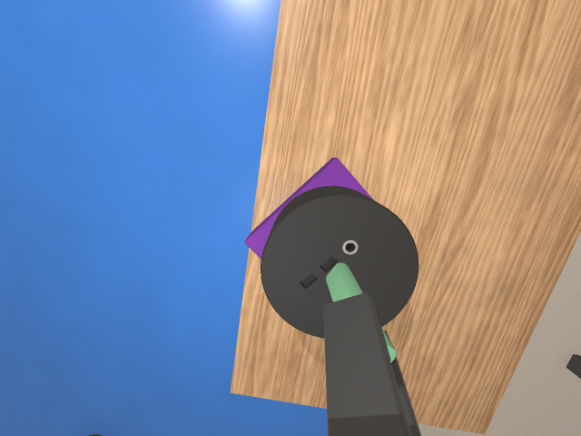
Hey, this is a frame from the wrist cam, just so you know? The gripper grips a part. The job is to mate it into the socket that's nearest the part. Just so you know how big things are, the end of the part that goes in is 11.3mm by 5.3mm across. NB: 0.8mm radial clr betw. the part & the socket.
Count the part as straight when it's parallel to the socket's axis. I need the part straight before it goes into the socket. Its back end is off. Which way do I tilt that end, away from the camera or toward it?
Toward the camera.

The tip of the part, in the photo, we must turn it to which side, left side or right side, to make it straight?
right

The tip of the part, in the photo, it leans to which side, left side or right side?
left

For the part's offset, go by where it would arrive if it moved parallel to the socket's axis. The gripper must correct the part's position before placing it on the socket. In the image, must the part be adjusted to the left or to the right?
To the left

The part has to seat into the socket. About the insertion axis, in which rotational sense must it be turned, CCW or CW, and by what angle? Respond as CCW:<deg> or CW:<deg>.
CW:11

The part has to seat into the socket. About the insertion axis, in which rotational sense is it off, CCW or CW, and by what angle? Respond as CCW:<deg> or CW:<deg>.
CCW:11

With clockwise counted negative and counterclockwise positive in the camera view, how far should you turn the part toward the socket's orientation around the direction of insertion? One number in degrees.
-11°

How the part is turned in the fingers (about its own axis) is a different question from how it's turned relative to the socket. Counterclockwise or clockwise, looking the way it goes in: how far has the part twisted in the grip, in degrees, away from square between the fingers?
counterclockwise, 27 degrees
